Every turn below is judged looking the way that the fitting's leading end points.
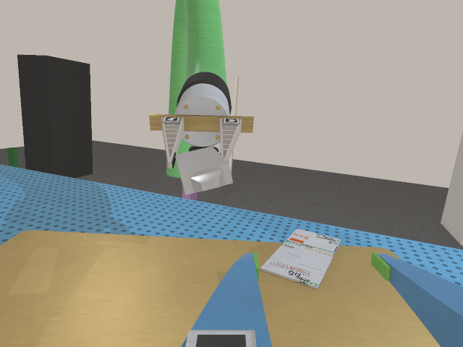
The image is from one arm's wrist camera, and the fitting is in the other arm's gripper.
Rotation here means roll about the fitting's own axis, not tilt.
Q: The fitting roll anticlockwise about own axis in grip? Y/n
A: No
